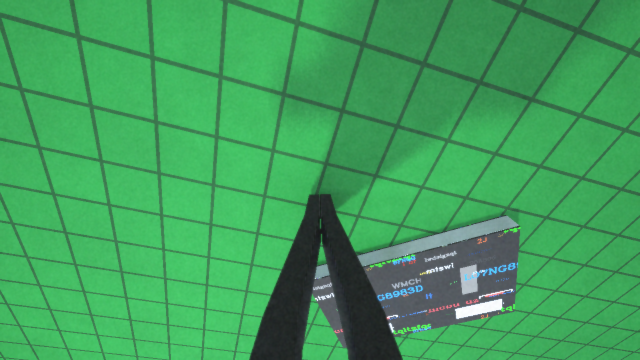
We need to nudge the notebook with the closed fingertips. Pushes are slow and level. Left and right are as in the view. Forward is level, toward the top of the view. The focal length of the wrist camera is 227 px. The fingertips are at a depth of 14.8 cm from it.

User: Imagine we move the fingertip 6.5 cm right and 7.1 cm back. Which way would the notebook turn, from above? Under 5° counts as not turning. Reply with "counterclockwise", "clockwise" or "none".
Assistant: none
